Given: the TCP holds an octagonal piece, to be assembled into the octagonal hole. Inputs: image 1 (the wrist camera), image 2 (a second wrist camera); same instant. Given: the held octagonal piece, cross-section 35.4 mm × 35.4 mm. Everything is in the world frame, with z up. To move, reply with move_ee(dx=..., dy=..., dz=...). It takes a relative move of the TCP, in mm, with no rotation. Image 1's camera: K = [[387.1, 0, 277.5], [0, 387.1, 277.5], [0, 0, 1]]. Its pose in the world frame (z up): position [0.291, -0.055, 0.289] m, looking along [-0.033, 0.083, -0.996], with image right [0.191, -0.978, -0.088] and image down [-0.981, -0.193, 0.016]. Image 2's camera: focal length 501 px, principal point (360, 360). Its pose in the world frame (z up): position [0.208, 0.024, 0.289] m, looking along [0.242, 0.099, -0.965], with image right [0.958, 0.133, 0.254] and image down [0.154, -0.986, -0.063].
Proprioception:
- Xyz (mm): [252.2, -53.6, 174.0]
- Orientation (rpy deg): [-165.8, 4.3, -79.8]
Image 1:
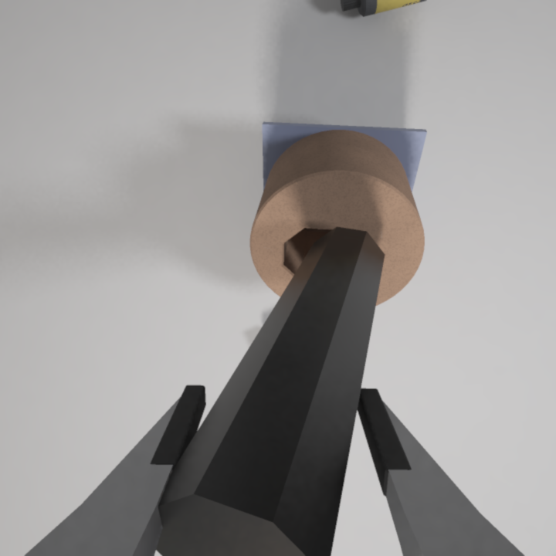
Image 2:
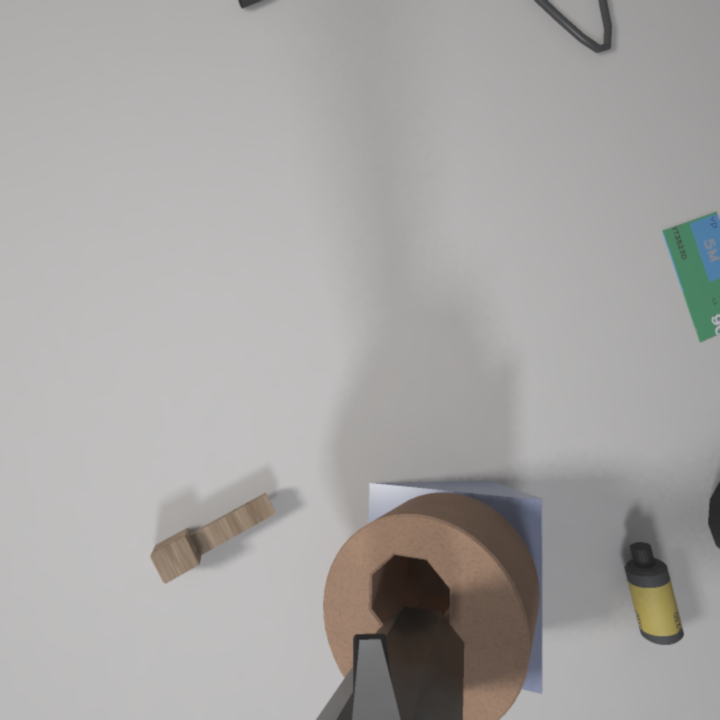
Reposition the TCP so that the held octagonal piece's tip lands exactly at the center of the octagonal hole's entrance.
move_ee(dx=-0.3, dy=15.6, dz=-17.0)
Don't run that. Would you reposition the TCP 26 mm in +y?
move_ee(dx=0.0, dy=26.0, dz=0.0)
